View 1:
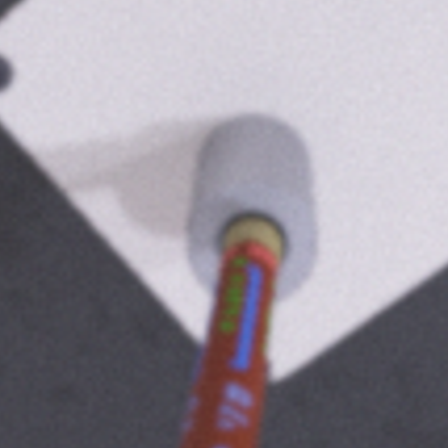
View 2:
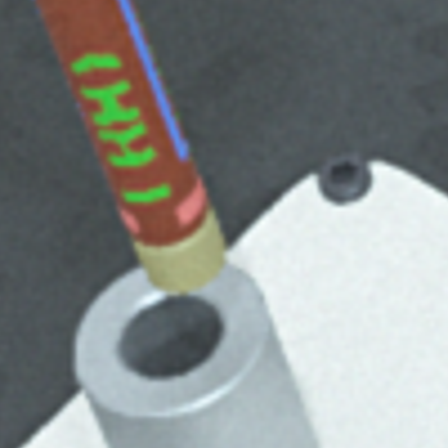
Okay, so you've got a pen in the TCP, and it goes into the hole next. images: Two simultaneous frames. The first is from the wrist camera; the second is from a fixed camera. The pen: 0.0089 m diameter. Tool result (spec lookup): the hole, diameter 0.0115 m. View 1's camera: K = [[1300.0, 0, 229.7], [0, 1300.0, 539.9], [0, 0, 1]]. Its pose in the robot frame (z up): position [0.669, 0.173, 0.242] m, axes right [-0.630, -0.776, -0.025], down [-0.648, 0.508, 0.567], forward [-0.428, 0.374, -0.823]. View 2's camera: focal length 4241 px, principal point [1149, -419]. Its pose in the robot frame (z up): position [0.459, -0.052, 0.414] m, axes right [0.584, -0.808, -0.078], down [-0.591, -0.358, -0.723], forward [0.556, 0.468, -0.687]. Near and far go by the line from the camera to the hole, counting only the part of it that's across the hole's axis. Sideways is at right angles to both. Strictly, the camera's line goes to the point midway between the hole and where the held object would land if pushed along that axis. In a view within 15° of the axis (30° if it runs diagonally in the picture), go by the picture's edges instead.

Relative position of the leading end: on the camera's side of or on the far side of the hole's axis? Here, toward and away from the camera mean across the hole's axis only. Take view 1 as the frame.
camera's side
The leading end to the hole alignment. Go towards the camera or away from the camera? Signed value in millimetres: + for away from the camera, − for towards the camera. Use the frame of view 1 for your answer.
4.5
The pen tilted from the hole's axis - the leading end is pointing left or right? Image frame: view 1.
right
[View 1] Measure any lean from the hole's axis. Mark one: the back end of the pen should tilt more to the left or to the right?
right
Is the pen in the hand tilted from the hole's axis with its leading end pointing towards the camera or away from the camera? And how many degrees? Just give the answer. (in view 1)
towards, 1 degree
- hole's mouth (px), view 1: [251, 247]
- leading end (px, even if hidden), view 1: [252, 244]
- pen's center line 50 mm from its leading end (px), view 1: [225, 404]
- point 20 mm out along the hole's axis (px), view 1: [250, 297]
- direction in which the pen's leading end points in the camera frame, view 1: [0.08, -0.58, 0.81]
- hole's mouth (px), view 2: [170, 333]
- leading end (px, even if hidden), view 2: [189, 267]
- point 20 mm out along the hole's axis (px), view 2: [126, 221]
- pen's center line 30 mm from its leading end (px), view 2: [115, 81]
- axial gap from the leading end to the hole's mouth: 10.3 mm
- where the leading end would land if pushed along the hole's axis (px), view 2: [210, 324]
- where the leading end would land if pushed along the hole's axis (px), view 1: [253, 220]
